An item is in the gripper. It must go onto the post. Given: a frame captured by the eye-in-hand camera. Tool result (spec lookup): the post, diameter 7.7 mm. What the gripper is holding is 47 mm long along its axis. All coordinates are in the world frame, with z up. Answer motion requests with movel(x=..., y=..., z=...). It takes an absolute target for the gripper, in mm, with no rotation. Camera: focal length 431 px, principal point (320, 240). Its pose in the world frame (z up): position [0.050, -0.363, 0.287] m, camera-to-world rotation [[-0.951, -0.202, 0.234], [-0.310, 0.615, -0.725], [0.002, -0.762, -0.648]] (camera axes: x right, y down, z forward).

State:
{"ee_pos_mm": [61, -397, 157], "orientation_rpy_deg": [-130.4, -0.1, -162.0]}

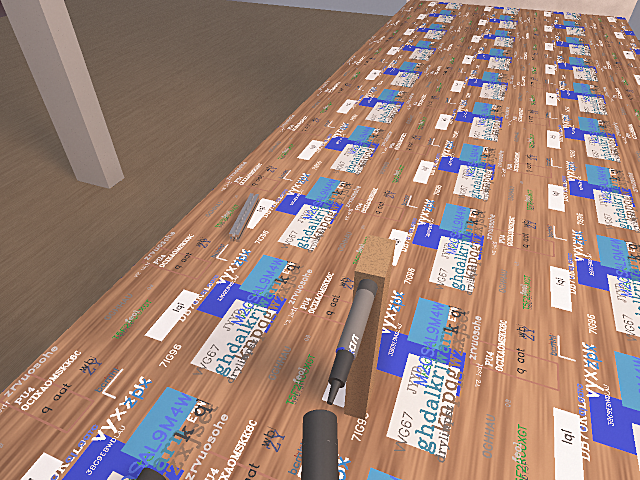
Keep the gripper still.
movel(x=61, y=-397, z=157)
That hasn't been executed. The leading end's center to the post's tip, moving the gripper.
movel(x=64, y=-417, z=129)
